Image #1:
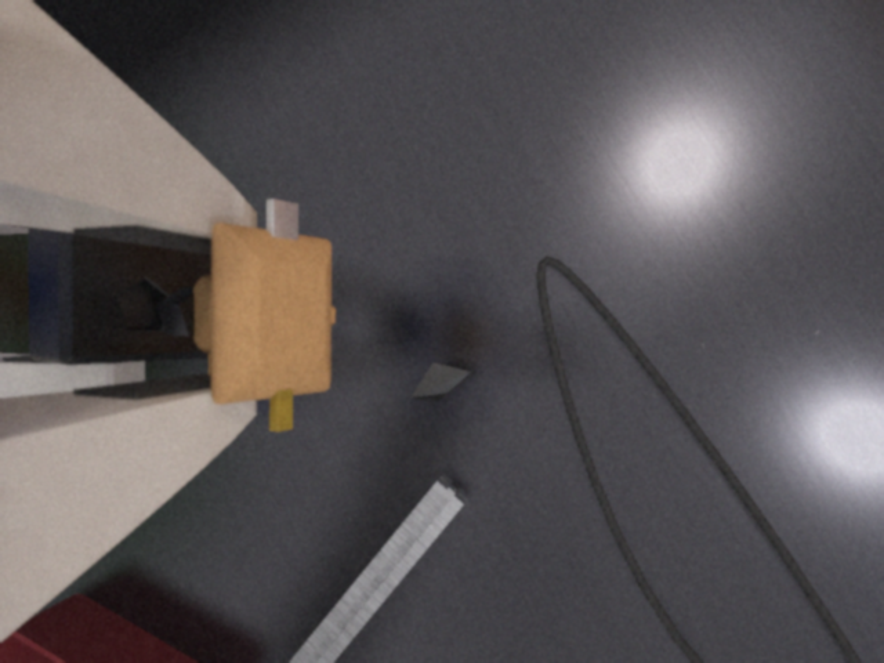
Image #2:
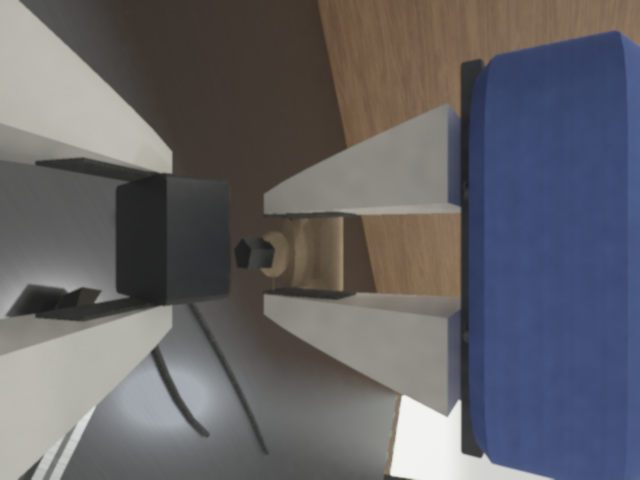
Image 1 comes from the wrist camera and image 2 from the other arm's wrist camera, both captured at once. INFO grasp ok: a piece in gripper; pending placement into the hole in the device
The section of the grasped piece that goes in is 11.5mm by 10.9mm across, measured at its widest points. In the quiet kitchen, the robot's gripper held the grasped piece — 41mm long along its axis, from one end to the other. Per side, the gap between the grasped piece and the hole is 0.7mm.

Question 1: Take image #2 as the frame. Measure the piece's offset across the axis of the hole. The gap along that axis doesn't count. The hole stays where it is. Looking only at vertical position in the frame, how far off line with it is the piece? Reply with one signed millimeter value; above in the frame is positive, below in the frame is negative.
-1 mm

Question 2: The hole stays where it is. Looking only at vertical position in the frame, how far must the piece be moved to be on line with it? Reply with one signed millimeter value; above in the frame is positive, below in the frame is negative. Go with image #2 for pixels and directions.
+1 mm

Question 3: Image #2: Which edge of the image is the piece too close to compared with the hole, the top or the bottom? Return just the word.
bottom

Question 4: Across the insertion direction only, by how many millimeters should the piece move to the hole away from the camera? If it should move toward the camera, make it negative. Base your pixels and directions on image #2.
-1 mm
